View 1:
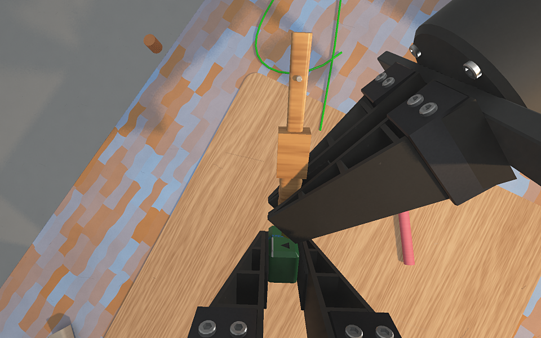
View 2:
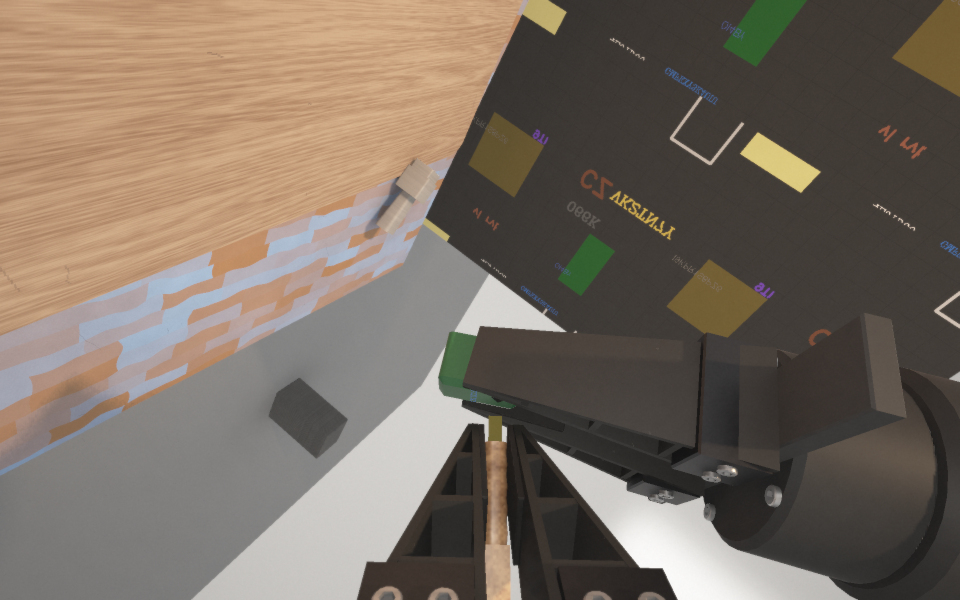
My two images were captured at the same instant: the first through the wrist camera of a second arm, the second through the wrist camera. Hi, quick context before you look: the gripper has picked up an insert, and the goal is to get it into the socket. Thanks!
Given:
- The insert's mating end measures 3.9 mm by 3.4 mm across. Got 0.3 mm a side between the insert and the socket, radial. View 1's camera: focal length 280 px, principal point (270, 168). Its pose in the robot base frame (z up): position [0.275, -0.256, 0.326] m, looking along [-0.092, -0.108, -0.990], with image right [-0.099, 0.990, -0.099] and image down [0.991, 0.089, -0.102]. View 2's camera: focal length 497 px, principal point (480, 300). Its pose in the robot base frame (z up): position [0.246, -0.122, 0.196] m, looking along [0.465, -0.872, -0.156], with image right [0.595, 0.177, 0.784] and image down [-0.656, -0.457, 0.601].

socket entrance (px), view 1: (286, 245)
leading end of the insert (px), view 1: (286, 235)
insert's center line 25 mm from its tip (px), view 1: (289, 190)
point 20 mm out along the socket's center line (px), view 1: (289, 206)
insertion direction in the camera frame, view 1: [-0.04, 0.93, 0.35]
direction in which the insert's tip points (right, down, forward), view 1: [-0.03, 0.86, 0.51]
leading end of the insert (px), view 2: (494, 416)
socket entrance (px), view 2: (498, 399)
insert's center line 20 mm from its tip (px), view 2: (494, 491)
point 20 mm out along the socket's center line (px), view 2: (485, 470)
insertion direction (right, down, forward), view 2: [0.19, -0.85, 0.49]
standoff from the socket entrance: 5.0 mm
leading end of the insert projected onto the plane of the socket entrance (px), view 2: (497, 400)
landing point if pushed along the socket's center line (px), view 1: (285, 245)
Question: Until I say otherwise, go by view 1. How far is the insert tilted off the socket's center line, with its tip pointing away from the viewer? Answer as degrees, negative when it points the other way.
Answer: 10
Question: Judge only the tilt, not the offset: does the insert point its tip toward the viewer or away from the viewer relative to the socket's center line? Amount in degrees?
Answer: 10 deg away
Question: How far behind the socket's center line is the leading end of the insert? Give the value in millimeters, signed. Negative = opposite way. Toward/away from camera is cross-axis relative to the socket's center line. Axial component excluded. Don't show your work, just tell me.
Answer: 0.1
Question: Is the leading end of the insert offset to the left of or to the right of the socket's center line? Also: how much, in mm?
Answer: 0.3 mm left
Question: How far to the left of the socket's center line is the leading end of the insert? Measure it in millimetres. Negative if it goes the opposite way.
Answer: 0.3
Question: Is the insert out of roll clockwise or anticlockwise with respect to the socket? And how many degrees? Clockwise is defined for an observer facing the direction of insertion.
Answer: Can't tell exactly from this view: somewhere between 12 deg clockwise and 16 deg anticlockwise. A closer look or another angle would help.
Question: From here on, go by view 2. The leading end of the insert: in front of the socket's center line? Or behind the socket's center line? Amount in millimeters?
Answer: 0.3 mm behind
